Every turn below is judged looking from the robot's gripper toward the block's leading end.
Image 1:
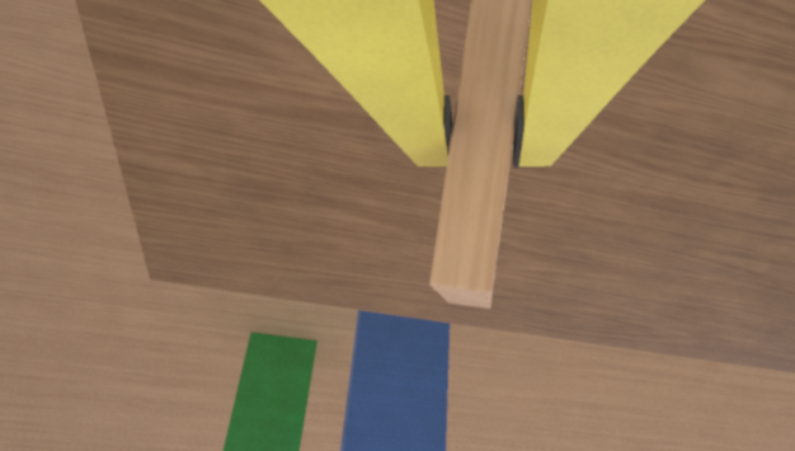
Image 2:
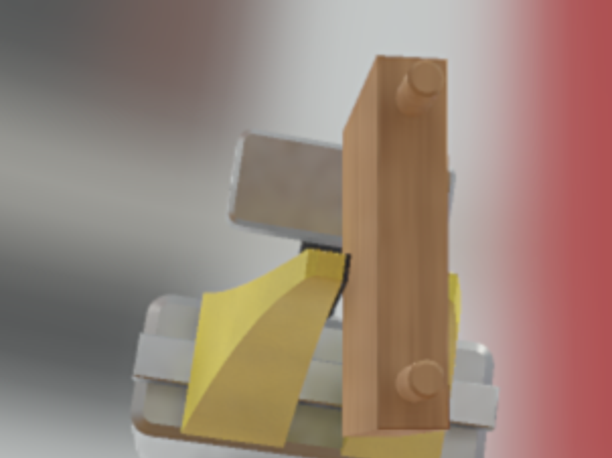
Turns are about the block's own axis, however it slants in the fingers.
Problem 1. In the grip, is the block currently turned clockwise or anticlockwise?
Clockwise

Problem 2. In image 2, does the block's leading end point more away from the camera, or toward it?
Toward
